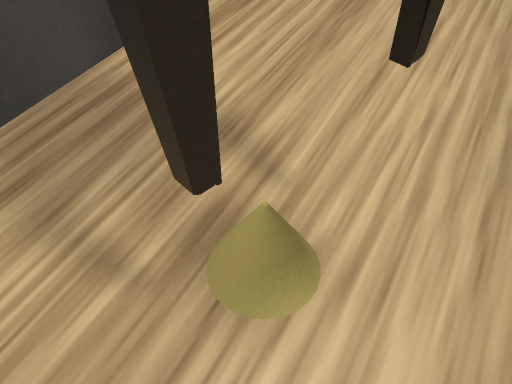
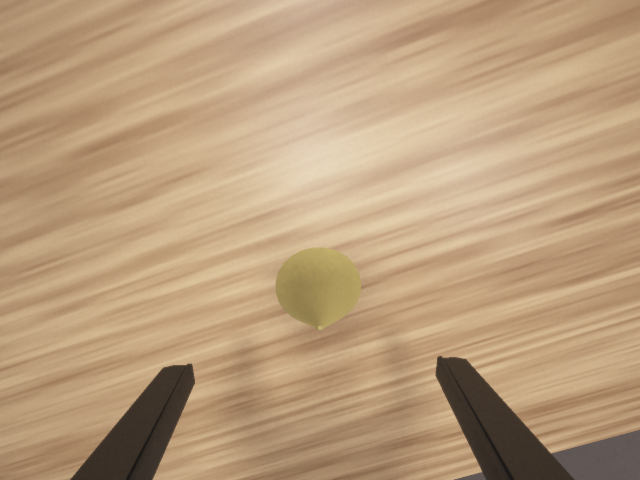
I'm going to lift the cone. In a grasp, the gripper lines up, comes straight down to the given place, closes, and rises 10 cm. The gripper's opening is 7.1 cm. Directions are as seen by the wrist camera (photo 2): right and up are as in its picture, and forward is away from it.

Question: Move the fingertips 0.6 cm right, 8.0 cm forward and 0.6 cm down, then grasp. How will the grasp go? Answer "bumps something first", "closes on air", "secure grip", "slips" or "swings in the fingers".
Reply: slips
